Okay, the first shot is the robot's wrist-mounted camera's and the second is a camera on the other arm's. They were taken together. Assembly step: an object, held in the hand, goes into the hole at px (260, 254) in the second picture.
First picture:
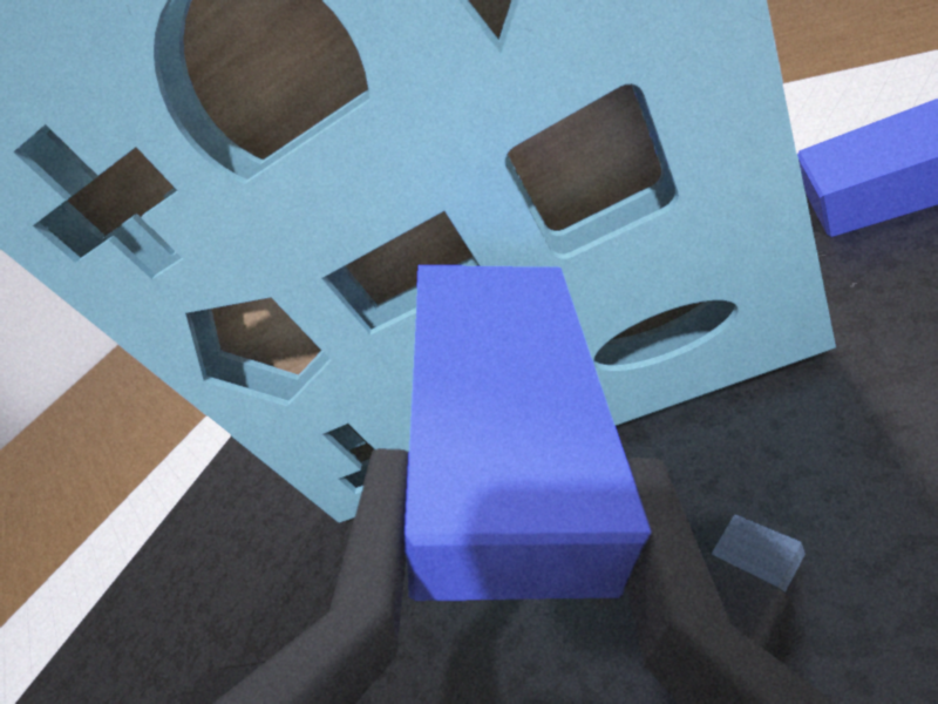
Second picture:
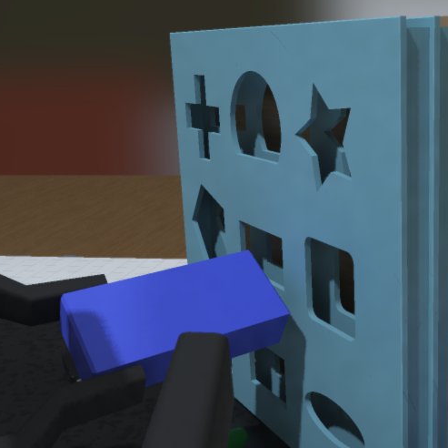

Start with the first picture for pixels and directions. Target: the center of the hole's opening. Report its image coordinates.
(404, 277)

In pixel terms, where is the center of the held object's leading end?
(487, 294)

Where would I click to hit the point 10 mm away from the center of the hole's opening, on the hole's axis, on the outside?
(400, 296)

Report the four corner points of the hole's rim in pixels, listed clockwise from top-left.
(321, 278), (444, 210), (487, 277), (370, 335)

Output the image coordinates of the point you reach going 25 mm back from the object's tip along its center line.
(494, 351)

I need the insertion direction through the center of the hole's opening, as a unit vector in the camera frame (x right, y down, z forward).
[0.02, -0.64, 0.77]

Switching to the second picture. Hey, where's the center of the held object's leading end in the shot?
(266, 294)

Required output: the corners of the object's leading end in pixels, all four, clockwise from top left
(251, 252), (290, 312), (281, 338), (243, 279)

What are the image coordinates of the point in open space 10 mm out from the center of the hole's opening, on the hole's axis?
(241, 257)

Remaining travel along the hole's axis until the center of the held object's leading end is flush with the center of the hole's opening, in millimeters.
9.0 mm

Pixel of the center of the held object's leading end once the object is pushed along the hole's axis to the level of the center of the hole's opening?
(283, 290)

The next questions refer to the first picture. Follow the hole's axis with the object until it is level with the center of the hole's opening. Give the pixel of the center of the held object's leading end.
(486, 278)

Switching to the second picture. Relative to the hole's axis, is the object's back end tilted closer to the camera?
Yes

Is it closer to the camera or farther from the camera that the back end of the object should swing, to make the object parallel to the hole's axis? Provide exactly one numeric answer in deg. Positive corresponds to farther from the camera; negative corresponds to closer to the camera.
2

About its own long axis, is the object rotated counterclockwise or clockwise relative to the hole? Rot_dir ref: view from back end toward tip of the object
Clockwise

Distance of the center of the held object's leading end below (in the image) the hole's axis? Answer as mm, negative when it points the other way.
18.6

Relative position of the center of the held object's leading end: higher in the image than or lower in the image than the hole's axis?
Lower

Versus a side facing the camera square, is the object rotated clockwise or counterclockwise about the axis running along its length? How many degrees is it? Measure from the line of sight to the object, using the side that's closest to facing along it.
35° counterclockwise

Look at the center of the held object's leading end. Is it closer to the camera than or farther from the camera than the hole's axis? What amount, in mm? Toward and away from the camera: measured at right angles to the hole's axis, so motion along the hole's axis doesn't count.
15.7 mm closer

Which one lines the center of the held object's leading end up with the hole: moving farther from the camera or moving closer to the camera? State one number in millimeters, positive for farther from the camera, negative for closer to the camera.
15.7

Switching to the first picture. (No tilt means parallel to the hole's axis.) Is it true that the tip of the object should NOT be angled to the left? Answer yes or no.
yes

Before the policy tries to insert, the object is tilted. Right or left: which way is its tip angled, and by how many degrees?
Left, 3 degrees

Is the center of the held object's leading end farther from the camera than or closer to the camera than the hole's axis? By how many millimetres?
2.1 mm closer
